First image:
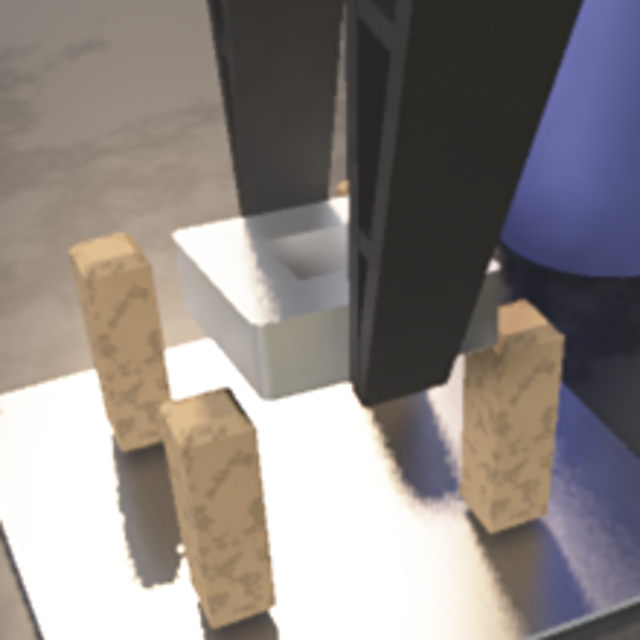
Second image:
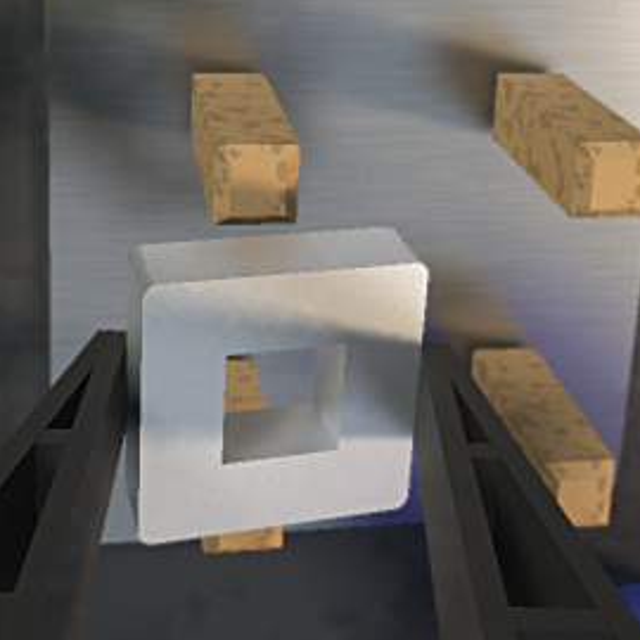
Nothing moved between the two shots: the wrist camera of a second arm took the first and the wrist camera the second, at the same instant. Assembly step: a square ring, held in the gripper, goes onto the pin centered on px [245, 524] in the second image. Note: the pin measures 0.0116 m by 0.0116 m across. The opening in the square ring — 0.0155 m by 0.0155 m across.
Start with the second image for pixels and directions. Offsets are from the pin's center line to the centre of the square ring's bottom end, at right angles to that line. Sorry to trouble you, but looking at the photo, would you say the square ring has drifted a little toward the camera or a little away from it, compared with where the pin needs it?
toward
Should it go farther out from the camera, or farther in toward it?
Farther out from the camera, 30.0 mm.
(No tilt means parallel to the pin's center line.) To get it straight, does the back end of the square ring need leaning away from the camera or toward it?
Toward the camera
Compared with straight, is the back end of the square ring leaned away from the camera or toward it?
Away from the camera
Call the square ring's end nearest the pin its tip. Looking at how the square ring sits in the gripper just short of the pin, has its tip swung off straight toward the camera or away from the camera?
Its tip has swung 4° toward the camera.
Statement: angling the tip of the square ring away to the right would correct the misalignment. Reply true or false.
true
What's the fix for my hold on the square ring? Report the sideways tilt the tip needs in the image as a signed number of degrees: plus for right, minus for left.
6°
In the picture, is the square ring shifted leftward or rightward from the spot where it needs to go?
It's shifted rightward.
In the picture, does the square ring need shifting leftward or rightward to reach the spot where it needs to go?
It needs shifting leftward.
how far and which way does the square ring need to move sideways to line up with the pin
7.3 mm left
